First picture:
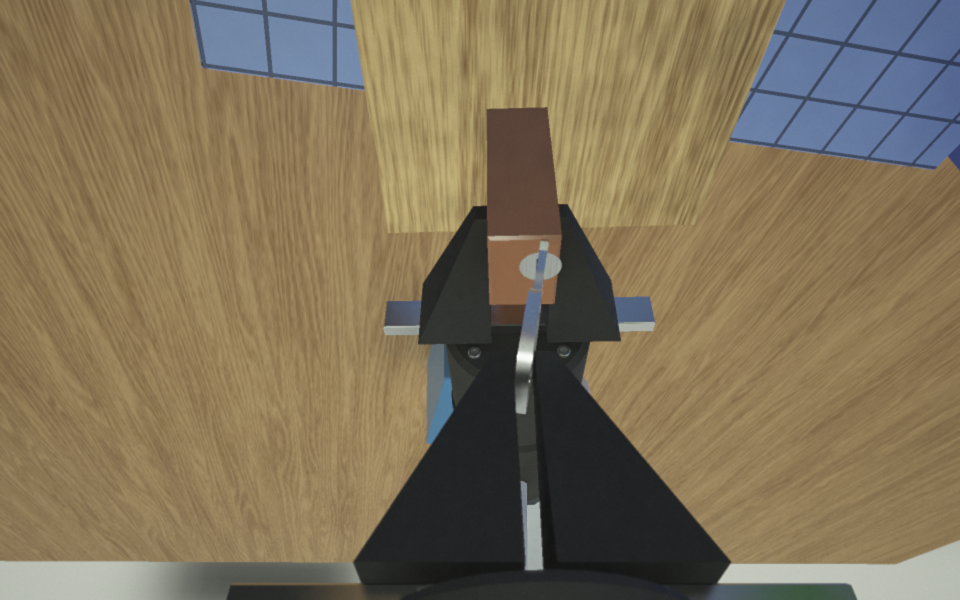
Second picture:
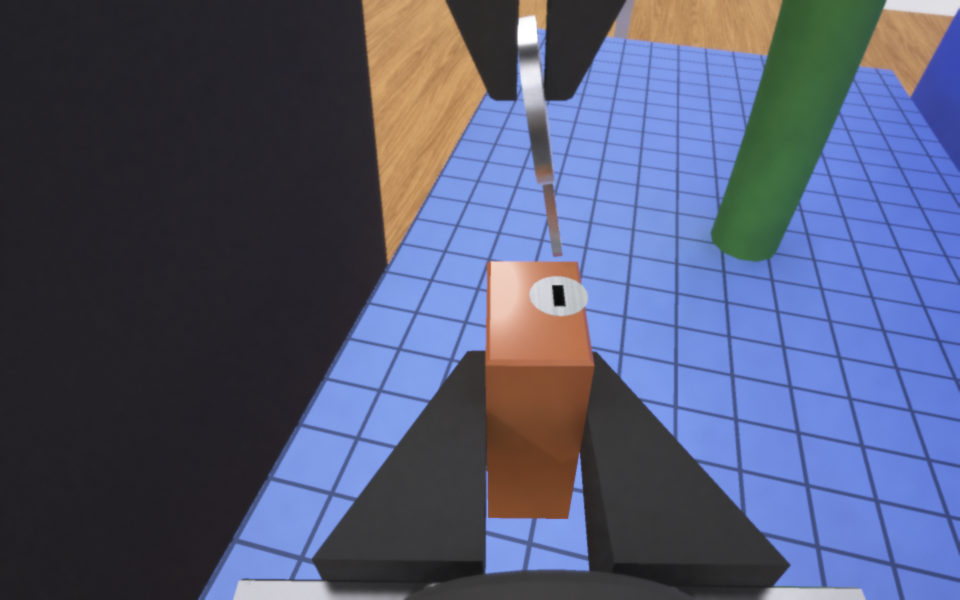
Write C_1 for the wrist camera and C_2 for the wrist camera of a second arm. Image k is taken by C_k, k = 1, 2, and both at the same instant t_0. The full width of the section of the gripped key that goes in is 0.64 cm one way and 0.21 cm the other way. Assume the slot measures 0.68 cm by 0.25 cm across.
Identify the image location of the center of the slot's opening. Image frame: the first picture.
(540, 266)
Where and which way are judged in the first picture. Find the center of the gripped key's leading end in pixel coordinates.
(545, 241)
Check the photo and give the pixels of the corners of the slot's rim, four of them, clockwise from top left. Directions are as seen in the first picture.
(536, 258), (545, 258), (544, 273), (535, 274)
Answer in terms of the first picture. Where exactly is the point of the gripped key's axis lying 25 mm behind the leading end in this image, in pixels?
(533, 313)
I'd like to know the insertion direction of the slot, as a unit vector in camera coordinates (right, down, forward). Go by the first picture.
[0.00, -0.79, 0.62]
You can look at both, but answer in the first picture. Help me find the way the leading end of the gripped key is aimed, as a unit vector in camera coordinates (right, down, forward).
[0.18, -0.78, 0.60]
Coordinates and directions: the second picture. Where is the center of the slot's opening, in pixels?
(558, 295)
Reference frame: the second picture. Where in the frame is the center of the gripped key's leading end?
(557, 253)
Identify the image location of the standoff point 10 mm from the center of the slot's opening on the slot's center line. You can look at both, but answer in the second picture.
(562, 259)
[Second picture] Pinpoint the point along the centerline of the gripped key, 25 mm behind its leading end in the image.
(544, 157)
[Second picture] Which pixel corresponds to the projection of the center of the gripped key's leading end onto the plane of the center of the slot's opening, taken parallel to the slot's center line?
(557, 259)
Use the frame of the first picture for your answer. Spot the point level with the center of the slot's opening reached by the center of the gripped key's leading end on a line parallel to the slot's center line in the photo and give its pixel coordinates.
(544, 237)
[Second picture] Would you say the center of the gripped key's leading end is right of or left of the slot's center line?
Left
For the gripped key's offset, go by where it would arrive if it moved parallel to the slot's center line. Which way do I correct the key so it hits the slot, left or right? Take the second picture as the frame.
right
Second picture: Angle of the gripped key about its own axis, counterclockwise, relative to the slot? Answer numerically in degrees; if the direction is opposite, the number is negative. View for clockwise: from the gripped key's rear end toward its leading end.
-1
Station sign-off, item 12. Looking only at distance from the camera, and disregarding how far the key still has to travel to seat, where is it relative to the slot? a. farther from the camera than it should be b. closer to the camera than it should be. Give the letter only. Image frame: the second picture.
a
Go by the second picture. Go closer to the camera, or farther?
Closer.
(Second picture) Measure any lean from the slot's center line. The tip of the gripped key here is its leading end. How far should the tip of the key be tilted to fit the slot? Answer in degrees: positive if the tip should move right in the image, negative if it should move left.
-10°
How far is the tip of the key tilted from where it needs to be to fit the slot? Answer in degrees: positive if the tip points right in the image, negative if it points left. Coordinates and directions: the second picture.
+10°
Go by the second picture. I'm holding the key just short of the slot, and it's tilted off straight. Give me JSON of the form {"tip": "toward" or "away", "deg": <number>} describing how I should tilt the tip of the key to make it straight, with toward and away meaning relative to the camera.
{"tip": "toward", "deg": 2}
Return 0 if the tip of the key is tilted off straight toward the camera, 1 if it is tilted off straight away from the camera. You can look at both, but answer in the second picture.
1
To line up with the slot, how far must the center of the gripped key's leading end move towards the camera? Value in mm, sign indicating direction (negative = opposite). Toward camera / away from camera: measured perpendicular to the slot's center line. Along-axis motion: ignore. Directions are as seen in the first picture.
-12.2
